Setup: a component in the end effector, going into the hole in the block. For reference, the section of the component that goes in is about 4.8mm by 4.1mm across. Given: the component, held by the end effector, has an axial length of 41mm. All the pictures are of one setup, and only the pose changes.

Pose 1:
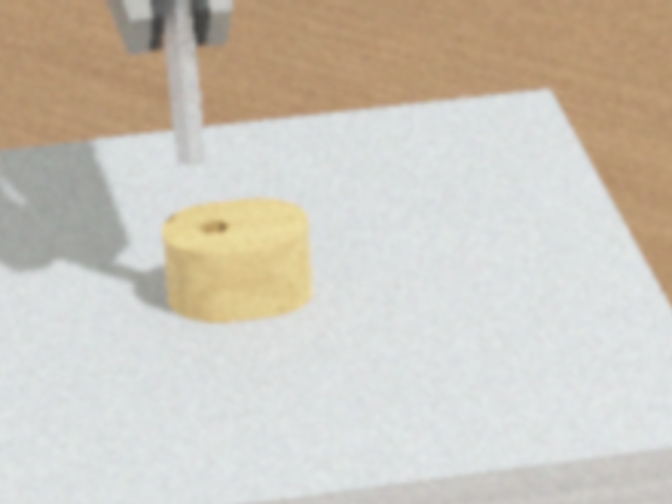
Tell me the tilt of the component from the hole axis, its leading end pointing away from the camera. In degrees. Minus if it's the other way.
0
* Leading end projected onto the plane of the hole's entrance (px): (197, 229)

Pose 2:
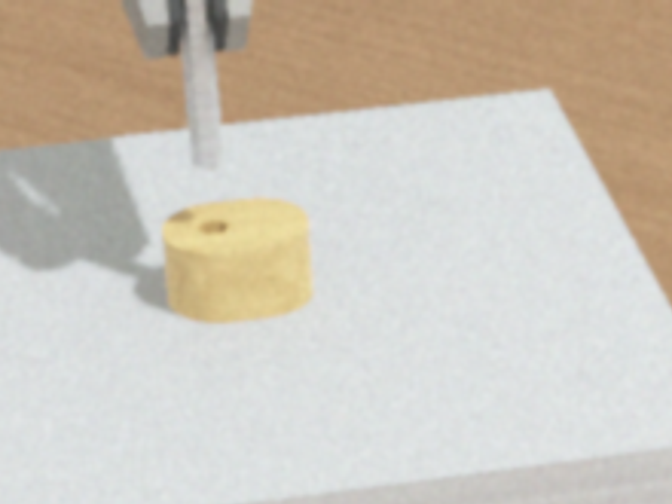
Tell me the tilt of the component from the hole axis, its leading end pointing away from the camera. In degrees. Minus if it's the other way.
0
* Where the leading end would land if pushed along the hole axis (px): (213, 227)

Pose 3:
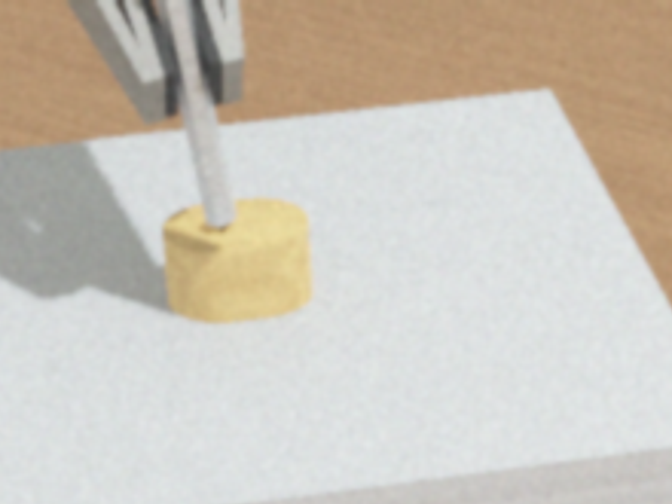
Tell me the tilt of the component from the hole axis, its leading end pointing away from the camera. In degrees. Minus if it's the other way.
-6
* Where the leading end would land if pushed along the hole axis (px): (225, 254)

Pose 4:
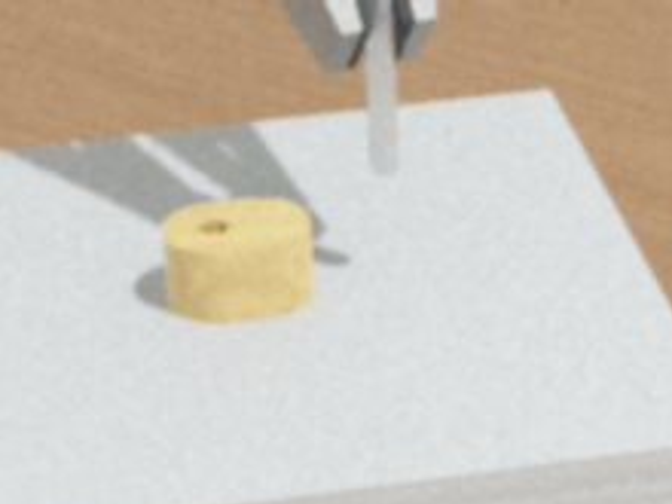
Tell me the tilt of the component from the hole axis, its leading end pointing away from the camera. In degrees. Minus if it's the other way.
0
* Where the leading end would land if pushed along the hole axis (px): (387, 207)

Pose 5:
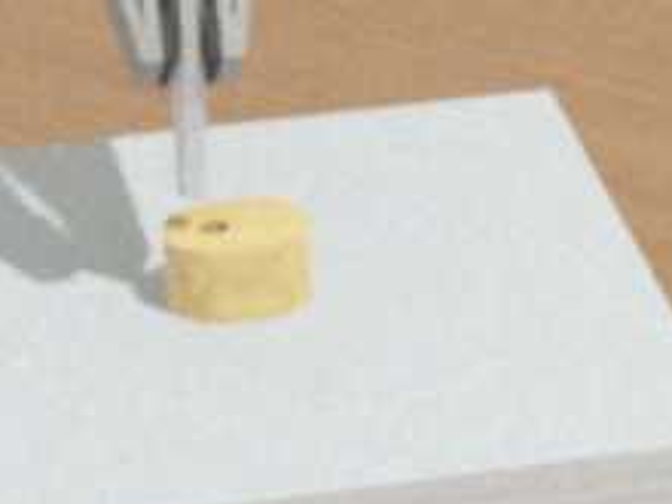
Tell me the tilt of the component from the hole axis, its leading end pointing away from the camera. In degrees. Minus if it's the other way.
5
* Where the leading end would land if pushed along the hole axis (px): (195, 228)

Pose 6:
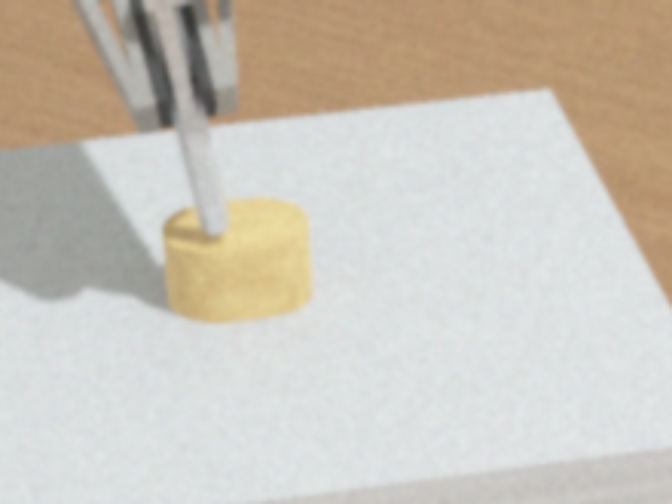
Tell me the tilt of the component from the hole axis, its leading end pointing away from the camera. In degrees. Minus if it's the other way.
4
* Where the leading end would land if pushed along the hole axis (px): (217, 241)

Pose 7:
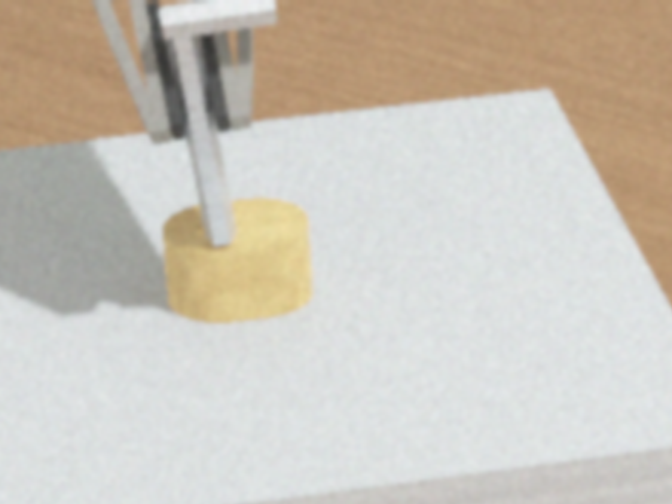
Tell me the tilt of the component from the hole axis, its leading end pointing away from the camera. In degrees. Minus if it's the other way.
12
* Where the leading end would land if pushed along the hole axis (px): (222, 244)
